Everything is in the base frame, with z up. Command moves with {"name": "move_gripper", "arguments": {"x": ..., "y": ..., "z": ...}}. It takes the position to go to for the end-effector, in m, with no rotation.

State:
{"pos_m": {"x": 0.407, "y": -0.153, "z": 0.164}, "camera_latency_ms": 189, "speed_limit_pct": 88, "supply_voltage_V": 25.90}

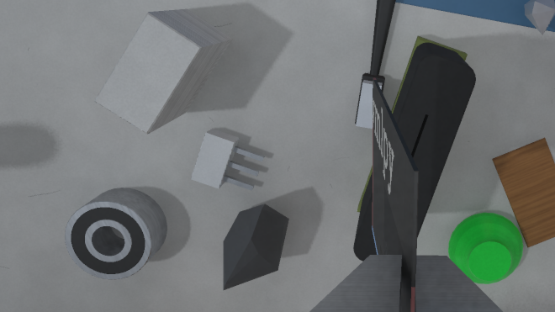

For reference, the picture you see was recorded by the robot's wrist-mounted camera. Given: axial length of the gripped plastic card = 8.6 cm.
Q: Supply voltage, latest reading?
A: 25.90 V
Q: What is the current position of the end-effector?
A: {"x": 0.407, "y": -0.153, "z": 0.164}
